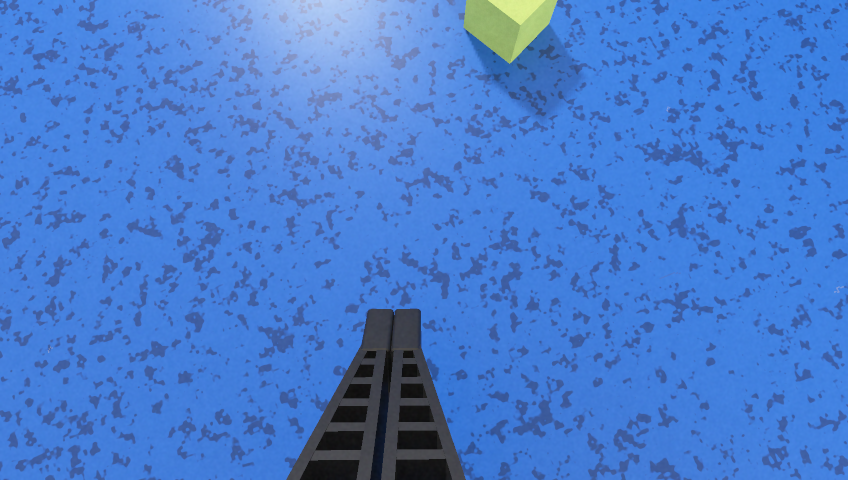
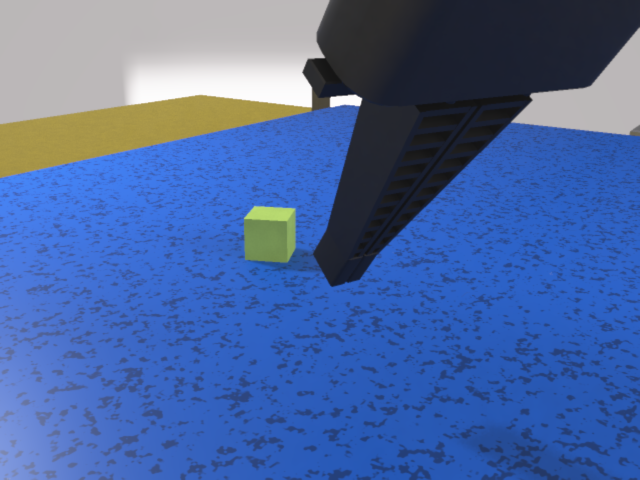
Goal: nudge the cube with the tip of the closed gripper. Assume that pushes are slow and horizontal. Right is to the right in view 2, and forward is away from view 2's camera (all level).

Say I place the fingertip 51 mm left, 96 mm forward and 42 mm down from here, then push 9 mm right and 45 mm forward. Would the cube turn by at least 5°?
No
